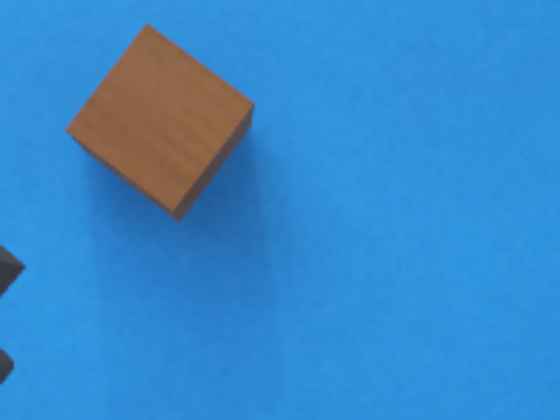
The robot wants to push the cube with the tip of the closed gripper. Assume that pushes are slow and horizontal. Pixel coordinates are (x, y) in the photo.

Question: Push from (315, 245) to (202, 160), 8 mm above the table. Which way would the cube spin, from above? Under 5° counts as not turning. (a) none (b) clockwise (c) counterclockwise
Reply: a
